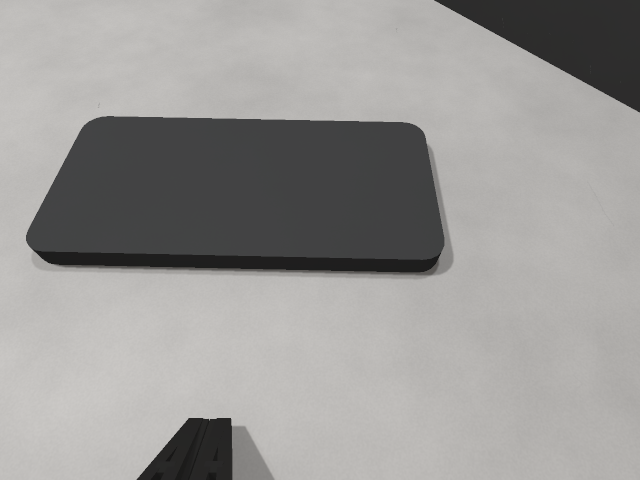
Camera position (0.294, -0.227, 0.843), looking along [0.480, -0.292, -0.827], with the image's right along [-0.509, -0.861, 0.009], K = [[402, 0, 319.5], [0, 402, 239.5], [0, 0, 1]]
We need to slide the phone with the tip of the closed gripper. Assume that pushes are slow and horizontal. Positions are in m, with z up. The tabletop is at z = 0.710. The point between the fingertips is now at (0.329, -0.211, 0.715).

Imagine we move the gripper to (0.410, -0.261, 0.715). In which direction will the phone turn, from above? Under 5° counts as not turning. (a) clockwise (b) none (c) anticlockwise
b

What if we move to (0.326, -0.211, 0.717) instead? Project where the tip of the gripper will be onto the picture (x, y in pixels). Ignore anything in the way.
(213, 431)

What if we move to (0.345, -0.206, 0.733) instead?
(156, 366)

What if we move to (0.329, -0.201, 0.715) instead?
(176, 443)

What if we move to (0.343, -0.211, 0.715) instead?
(193, 381)
